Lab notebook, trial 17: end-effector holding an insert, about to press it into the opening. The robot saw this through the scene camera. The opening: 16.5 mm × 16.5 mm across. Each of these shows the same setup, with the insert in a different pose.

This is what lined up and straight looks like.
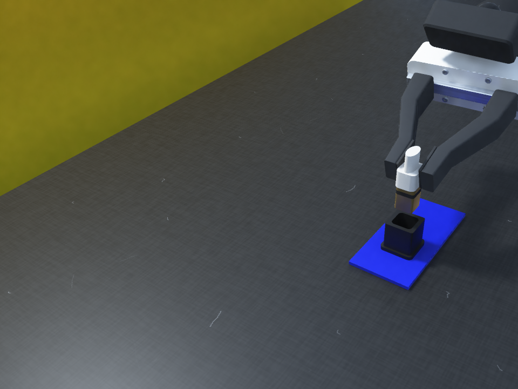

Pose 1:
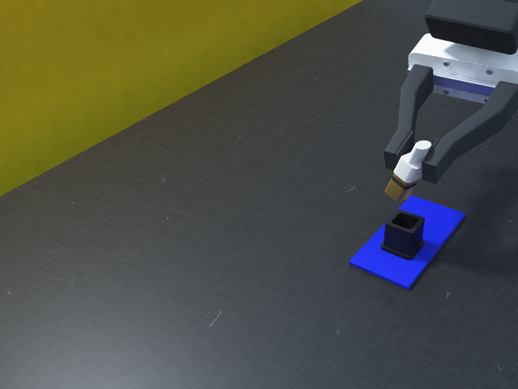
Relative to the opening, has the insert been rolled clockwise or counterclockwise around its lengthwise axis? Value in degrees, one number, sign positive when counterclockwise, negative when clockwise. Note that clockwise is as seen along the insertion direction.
-12

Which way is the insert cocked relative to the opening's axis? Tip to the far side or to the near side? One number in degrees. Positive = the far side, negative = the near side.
3

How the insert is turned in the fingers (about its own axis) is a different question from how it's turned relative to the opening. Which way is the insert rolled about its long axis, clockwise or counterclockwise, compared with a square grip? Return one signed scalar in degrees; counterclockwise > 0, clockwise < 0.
-12

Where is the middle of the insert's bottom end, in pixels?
(396, 194)

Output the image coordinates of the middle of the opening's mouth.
(405, 220)

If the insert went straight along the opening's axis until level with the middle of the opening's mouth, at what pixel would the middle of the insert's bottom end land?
(394, 216)
